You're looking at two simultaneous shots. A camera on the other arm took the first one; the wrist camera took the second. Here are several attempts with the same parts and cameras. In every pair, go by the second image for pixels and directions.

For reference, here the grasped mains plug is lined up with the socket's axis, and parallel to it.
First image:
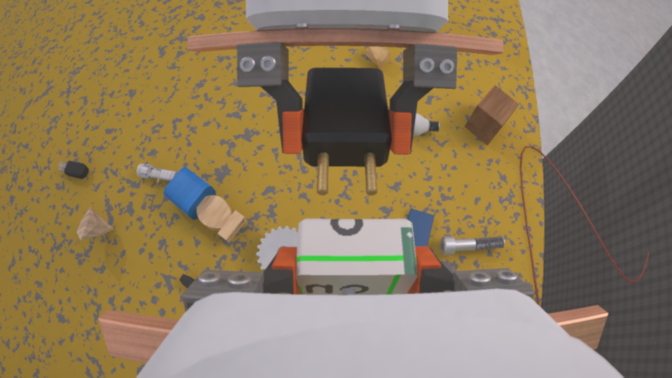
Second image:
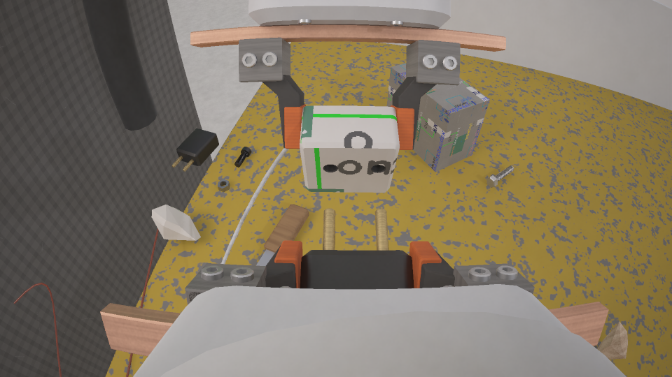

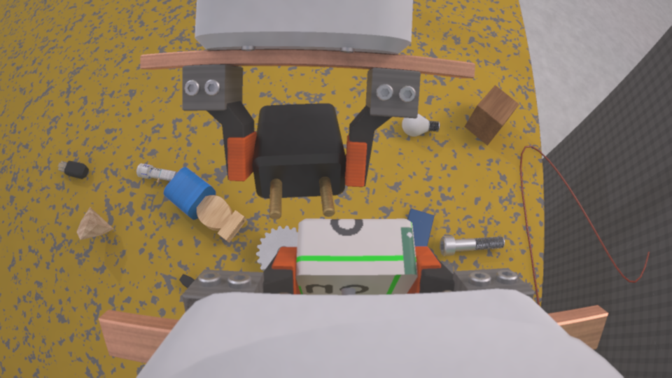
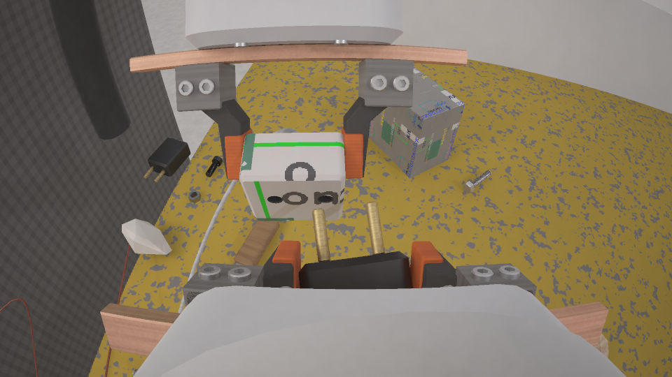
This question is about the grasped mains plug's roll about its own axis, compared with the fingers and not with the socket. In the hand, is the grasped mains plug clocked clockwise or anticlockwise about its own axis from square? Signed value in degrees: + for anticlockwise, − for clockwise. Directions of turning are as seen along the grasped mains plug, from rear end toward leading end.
-0.3
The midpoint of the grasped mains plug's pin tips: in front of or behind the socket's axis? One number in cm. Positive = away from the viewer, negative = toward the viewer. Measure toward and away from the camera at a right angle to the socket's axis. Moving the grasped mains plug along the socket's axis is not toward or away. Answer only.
-0.58
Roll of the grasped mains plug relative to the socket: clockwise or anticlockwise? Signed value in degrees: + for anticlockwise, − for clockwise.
2.7
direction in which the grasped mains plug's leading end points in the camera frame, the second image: [-0.13, -0.97, 0.23]
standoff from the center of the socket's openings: 0.58 cm

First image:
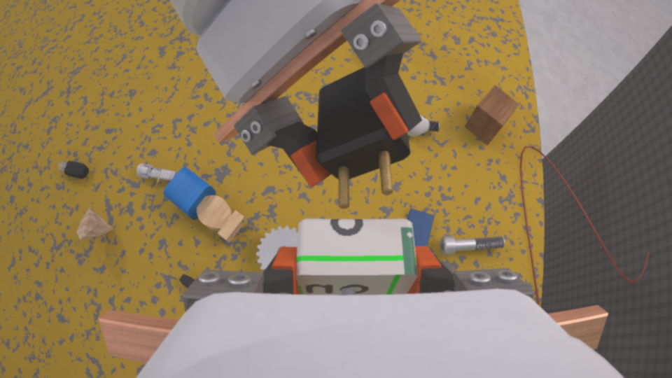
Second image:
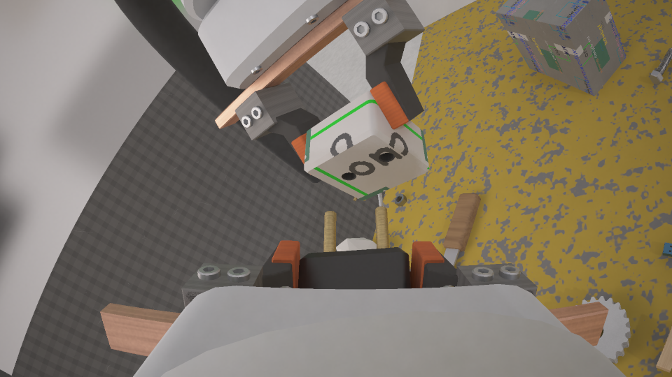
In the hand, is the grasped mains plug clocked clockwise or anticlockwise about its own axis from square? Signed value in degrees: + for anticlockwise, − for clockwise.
11.9
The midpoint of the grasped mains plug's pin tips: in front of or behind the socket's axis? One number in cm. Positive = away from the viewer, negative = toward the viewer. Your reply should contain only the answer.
0.49
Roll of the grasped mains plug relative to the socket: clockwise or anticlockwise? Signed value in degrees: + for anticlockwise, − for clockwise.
-33.2
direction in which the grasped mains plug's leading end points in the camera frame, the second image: [0.01, -0.87, 0.50]
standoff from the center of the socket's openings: 1.58 cm

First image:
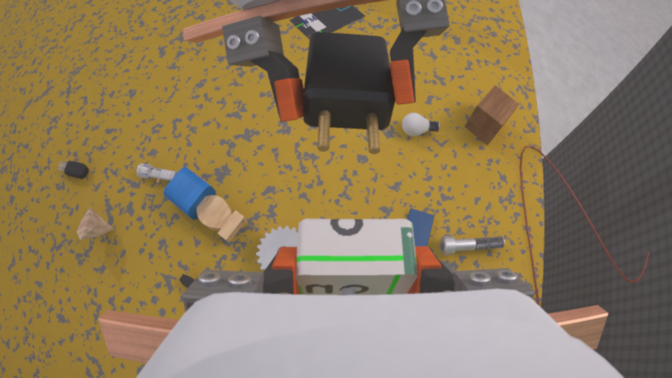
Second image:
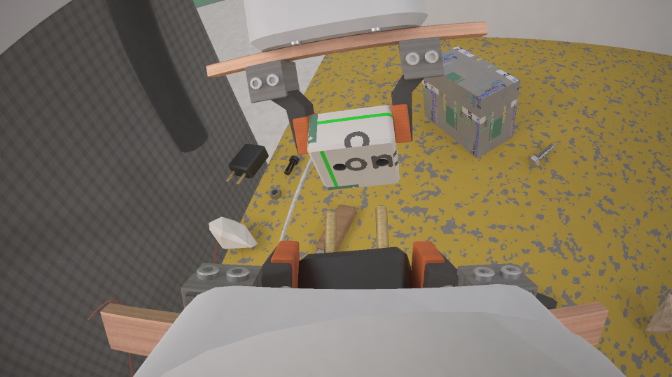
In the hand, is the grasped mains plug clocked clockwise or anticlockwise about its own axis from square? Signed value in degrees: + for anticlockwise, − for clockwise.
15.8
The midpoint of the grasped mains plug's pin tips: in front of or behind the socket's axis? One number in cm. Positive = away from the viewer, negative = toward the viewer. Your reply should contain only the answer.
-1.32
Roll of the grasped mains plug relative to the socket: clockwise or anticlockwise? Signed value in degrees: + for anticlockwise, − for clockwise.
3.4
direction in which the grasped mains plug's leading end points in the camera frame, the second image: [0.01, -0.87, 0.49]
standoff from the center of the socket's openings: 2.89 cm

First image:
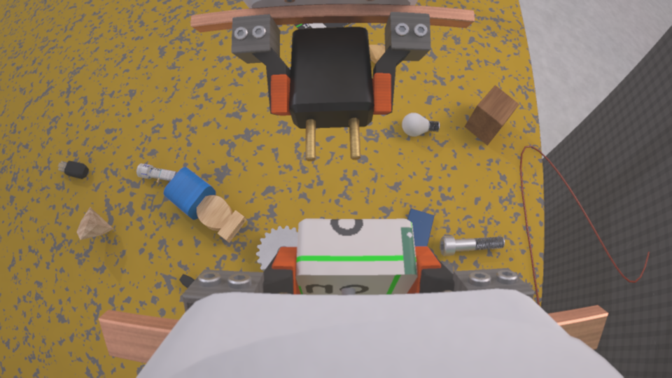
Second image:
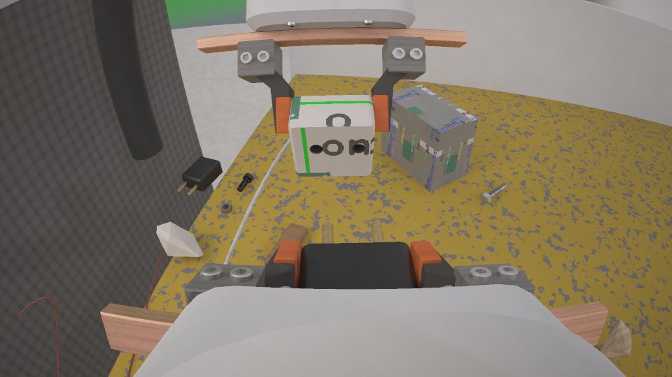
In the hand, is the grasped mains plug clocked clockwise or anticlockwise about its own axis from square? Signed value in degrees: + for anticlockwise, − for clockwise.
0.4
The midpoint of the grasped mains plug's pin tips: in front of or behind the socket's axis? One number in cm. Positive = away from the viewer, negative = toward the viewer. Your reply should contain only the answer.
0.37
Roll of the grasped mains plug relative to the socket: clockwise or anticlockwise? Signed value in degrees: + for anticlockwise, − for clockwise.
-1.4
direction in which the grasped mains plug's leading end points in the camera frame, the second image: [-0.02, -0.58, 0.81]
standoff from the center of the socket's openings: 3.77 cm
